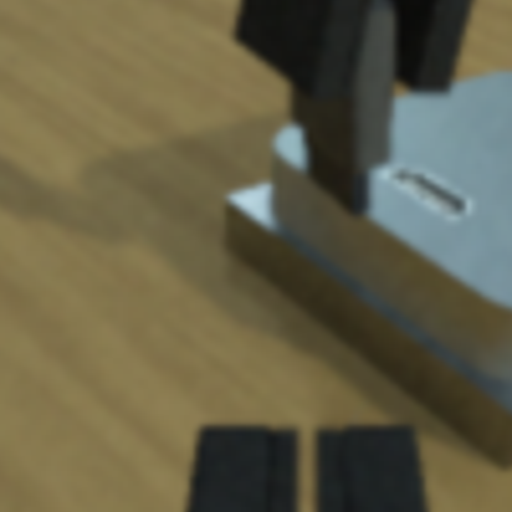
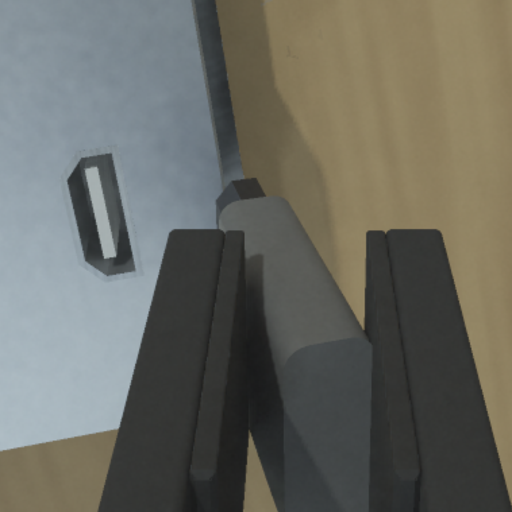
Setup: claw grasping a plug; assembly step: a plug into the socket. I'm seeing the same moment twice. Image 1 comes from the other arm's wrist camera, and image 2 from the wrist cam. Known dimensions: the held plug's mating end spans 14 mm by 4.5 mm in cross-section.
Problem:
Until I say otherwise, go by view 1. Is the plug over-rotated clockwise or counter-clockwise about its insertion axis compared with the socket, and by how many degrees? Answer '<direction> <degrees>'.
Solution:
clockwise 7
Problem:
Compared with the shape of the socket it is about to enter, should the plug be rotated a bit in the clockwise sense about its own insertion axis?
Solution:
No
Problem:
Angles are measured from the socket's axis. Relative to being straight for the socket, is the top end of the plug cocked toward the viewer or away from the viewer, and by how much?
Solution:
Toward the viewer, 6°
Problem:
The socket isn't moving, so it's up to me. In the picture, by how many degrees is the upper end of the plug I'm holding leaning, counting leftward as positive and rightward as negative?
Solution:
7°
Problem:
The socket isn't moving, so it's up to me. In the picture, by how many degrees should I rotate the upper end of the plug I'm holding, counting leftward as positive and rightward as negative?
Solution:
-7°
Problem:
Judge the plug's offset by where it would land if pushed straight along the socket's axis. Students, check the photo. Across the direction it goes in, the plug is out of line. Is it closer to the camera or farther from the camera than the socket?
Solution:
Closer
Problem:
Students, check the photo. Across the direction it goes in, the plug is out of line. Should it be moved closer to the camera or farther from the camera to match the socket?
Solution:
Farther
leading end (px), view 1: (341, 191)
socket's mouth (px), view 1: (430, 190)
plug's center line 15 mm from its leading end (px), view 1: (339, 105)
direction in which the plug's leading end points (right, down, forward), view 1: [0.03, 0.84, 0.54]
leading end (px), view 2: (236, 236)
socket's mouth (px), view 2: (100, 217)
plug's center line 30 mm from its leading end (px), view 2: (315, 413)
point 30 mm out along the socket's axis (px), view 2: (72, 402)
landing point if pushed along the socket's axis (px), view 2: (235, 230)
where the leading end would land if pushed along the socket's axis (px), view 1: (340, 200)
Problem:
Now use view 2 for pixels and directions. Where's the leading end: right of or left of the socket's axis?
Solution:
right
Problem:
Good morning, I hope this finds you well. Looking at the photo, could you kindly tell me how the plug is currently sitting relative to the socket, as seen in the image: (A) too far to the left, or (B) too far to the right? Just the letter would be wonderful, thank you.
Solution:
B
